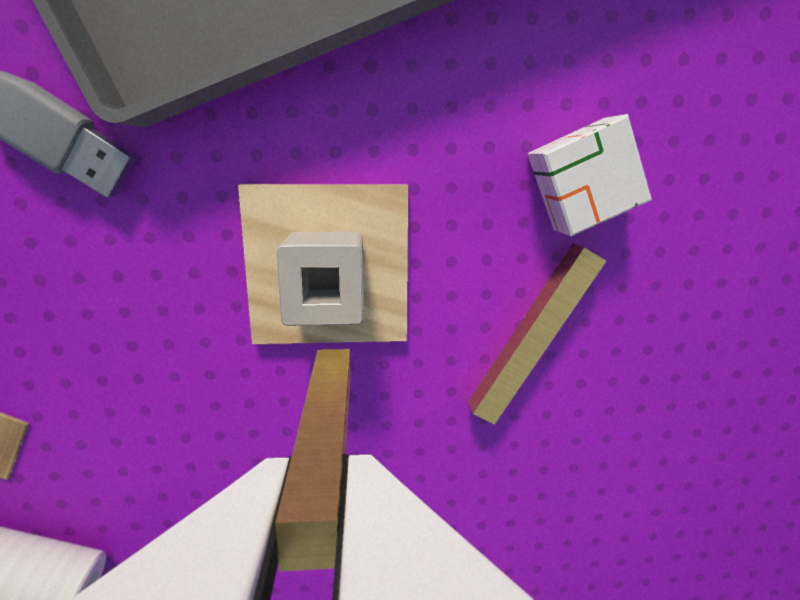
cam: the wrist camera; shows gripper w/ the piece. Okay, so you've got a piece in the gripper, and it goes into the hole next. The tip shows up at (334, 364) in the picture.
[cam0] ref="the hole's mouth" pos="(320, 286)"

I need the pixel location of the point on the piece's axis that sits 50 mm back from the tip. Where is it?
(312, 509)
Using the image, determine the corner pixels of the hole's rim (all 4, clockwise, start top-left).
(301, 268), (338, 267), (340, 303), (303, 304)
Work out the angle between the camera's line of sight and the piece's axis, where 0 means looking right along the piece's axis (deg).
24°
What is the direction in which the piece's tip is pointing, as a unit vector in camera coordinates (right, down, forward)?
[-0.07, -0.28, 0.96]
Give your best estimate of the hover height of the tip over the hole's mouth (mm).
1.7 mm
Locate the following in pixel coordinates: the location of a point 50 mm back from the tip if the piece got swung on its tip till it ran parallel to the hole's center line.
(312, 509)
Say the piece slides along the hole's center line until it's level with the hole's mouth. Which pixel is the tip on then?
(334, 361)
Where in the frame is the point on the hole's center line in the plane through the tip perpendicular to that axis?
(320, 288)
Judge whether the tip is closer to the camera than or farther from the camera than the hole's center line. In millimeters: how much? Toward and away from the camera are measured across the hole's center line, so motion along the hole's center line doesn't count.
farther, 17.7 mm
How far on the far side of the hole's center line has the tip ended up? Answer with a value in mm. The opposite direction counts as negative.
17.7
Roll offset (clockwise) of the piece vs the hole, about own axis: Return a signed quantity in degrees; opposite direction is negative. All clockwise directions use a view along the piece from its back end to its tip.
0
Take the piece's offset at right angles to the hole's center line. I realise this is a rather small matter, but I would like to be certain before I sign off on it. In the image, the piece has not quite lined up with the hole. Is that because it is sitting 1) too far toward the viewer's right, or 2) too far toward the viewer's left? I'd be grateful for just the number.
1
